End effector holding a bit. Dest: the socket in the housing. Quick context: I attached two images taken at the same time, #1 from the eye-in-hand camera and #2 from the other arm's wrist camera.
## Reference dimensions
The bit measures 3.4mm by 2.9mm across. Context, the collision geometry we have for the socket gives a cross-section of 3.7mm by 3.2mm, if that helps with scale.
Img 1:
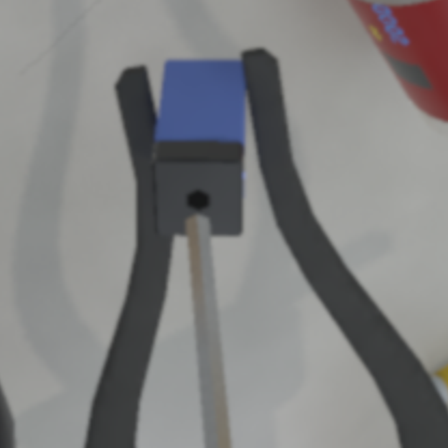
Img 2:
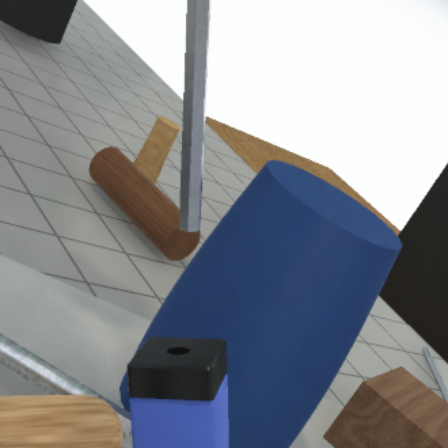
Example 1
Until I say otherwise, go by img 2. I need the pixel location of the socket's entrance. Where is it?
(178, 350)

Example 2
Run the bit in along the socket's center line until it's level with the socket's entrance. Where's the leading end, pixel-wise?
(193, 334)

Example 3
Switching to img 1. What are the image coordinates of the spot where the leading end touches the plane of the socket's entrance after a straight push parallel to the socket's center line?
(202, 152)

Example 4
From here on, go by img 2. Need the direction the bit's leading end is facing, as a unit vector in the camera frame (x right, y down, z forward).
[-0.06, 0.87, 0.48]

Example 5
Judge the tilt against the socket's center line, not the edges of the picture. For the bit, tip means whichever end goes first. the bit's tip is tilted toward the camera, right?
no

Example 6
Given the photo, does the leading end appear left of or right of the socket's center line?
Right

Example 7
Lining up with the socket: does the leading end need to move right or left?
Left

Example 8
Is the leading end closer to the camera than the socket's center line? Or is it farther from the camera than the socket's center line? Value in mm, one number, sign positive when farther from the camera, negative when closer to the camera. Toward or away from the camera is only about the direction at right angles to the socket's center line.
+7.3

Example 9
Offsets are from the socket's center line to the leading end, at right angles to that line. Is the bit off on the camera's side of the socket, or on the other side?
the other side

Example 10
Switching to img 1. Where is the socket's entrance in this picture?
(198, 200)

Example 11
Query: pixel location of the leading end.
(197, 223)

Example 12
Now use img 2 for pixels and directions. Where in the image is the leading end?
(189, 229)

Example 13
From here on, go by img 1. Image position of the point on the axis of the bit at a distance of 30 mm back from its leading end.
(213, 401)

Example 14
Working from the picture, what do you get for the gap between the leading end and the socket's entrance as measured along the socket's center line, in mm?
16.2 mm

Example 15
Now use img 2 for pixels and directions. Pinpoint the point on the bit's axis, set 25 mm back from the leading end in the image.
(197, 44)

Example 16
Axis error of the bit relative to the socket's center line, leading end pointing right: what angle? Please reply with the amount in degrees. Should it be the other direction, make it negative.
-4

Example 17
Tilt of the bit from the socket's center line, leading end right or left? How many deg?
Left, 4°

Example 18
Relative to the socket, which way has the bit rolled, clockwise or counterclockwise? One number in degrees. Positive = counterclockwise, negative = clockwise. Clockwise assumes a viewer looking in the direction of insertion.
+2

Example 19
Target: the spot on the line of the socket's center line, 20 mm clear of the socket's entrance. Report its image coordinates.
(172, 212)

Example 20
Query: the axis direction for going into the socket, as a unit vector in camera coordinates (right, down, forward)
[0.02, 0.92, 0.39]

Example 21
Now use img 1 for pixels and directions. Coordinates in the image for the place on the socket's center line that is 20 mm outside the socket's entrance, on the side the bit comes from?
(192, 290)

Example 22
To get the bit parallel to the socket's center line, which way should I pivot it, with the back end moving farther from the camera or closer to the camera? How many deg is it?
Closer, 5°
